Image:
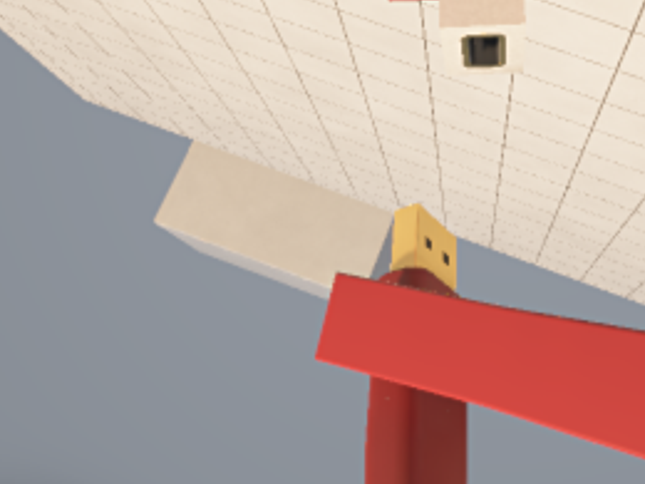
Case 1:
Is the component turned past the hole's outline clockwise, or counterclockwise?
counterclockwise
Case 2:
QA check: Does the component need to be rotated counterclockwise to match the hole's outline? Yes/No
No
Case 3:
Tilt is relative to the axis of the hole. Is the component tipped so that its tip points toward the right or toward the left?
Its tip points toward the right.
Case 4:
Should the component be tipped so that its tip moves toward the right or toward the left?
Its tip should move toward the left.
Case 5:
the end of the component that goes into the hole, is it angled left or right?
right
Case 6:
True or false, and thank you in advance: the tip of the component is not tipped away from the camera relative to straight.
False
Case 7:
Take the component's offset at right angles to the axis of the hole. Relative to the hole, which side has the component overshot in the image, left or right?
Left
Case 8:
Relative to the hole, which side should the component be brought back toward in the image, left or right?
Right
